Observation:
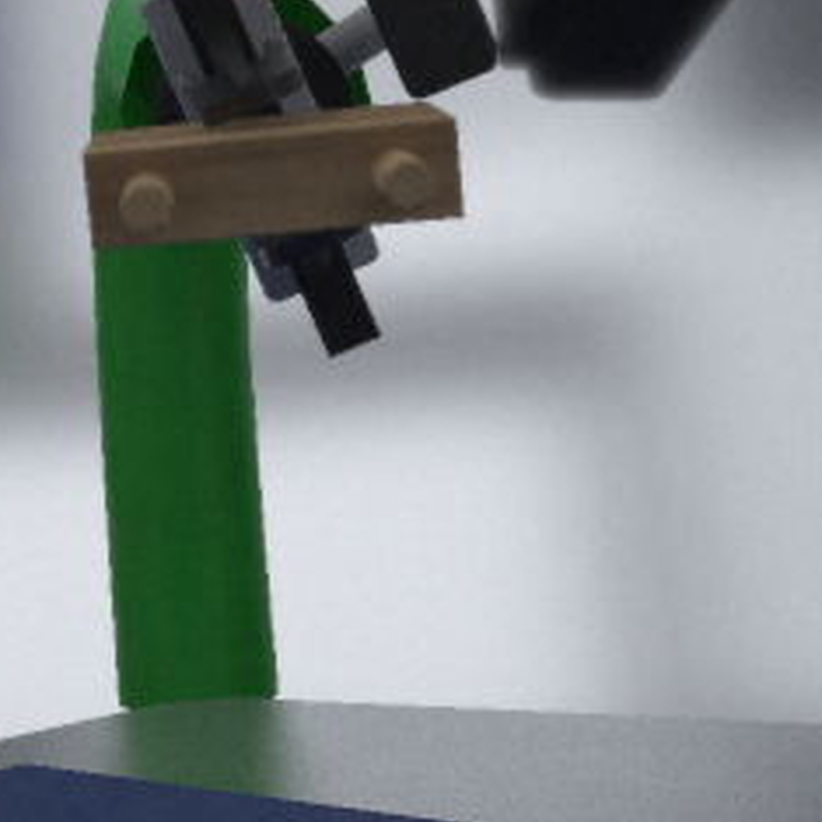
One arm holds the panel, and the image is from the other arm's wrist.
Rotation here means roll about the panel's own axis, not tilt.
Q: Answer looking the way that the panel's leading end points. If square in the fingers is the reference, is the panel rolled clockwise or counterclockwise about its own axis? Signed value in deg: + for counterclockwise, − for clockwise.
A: 18

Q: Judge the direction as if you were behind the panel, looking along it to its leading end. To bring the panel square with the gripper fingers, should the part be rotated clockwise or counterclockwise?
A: Clockwise

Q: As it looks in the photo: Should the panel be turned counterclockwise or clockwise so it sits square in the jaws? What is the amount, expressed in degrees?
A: Counterclockwise, 18°

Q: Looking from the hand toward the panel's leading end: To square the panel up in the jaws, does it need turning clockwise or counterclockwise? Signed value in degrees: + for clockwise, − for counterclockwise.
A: 18
